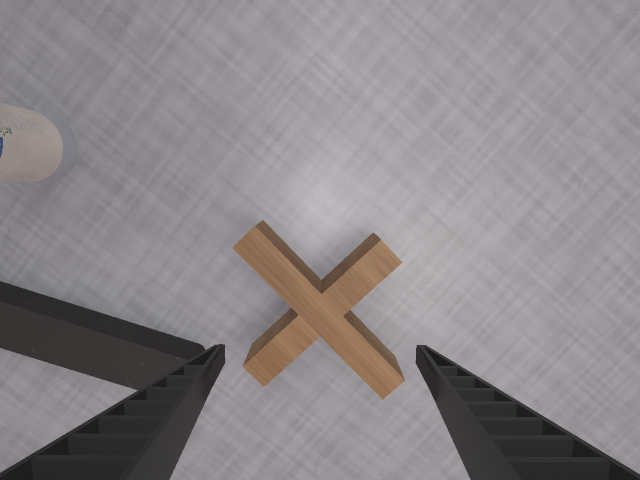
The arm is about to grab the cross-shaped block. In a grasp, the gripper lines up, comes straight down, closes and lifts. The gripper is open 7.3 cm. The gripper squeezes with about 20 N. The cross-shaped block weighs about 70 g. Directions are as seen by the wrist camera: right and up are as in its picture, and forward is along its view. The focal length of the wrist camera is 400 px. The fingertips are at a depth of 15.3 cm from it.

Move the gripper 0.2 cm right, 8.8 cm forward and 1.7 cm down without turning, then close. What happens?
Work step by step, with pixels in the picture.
Open fingertips: (262, 340) and (383, 340)
Their height above the table: 1.6 cm
Way in: a finger hits the cross-shaped block at (258, 351).
Answer: A finger hits the cross-shaped block on the way in.
